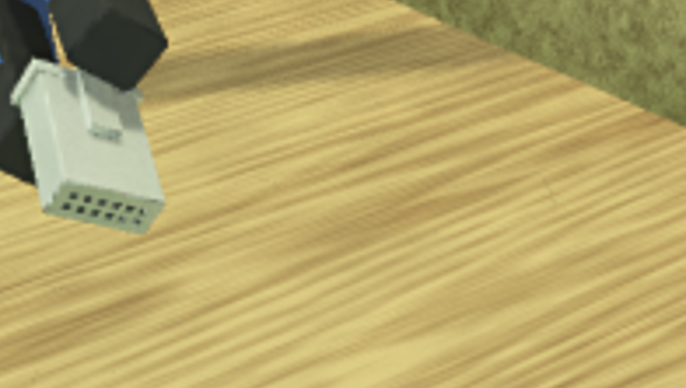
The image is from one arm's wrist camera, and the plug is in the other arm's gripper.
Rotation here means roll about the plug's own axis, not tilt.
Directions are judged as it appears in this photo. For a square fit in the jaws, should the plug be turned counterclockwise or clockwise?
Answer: Clockwise
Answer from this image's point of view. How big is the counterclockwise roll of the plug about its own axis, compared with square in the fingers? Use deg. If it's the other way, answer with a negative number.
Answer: +11
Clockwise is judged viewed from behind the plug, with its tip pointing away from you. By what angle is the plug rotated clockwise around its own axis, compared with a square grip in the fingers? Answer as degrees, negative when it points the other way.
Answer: +11
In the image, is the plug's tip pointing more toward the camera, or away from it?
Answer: Toward
